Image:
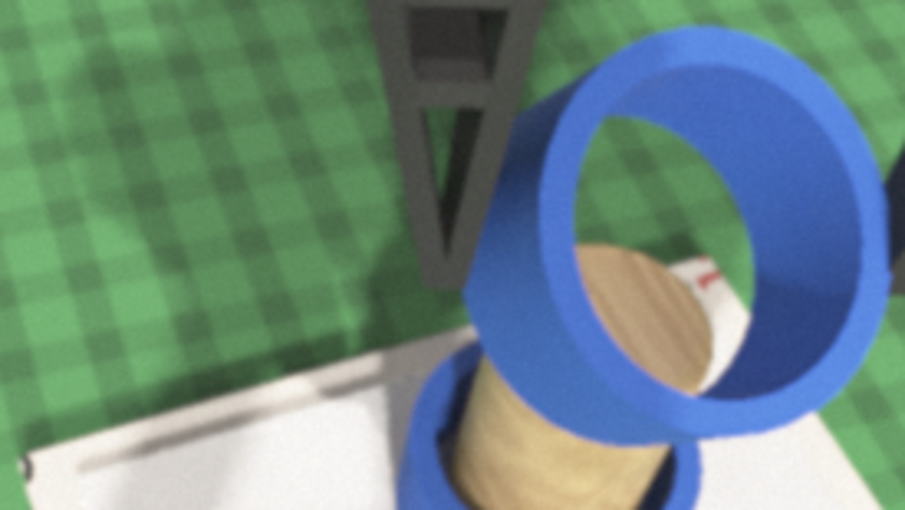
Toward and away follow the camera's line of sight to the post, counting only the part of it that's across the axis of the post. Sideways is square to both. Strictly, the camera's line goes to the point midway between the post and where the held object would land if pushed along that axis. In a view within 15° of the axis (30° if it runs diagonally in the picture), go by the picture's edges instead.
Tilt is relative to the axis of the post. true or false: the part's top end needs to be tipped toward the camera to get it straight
false

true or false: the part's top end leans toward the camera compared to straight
true

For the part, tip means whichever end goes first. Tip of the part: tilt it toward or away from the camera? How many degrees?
Toward, 19°

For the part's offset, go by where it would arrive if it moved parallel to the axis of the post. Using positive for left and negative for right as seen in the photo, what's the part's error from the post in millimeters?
+1 mm

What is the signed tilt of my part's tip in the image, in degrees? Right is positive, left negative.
-25°

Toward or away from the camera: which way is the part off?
Toward the camera

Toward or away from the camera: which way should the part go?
Away from the camera
